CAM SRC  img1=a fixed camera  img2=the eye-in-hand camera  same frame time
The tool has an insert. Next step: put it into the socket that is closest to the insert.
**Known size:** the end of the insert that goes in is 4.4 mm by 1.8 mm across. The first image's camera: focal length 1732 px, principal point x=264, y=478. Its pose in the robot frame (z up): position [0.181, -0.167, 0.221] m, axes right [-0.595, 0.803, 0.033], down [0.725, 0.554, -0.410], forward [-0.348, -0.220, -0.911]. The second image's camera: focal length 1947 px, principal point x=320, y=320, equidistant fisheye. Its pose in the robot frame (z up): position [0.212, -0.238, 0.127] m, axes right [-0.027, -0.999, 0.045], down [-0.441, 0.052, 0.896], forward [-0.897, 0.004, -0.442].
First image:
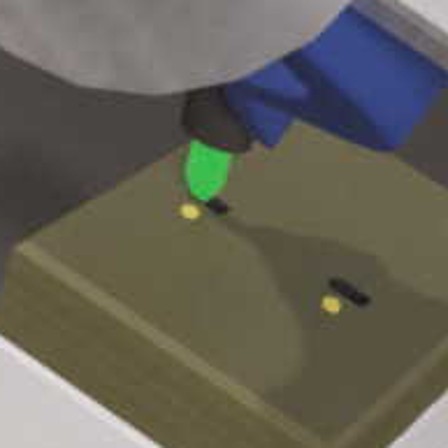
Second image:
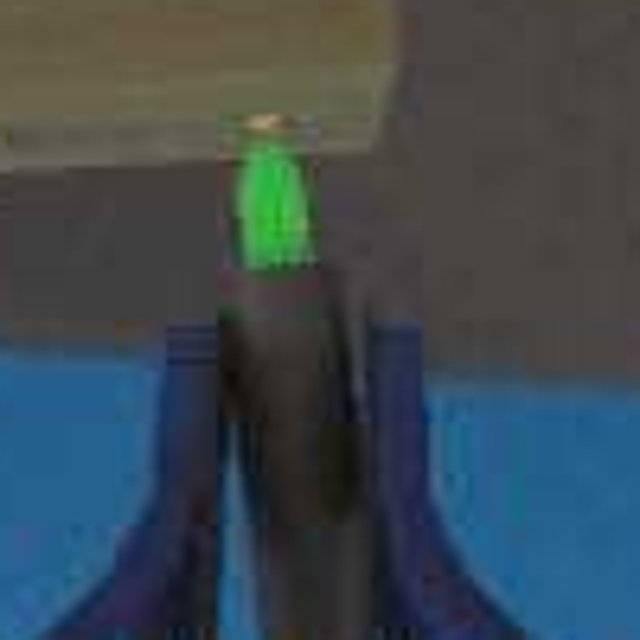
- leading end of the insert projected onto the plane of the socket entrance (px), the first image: x=195, y=208
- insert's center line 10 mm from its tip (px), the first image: x=218, y=122
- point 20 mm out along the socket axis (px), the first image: x=260, y=52

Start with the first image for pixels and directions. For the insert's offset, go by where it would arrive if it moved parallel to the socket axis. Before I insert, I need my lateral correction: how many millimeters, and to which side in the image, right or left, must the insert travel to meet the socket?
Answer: 1.1 mm, right
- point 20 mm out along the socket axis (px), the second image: x=279, y=402
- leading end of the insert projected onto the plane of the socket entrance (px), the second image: x=264, y=122
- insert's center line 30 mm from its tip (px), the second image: x=313, y=566

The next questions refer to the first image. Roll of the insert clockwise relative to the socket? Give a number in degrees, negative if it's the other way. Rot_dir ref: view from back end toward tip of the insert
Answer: 4
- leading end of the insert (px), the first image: x=199, y=196

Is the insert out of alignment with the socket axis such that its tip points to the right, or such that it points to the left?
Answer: right
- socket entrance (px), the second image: x=264, y=125

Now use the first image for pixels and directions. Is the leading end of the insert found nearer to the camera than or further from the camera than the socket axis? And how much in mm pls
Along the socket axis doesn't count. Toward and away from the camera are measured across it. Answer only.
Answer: nearer, 2.5 mm
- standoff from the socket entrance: 1.7 mm
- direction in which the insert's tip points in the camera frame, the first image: [-0.23, 0.71, 0.66]
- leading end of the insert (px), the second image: x=265, y=145
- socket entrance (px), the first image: x=209, y=200

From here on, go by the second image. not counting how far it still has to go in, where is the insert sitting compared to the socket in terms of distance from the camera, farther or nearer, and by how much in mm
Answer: nearer, 2.7 mm

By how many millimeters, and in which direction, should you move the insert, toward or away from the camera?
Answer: 2.7 mm away from the camera
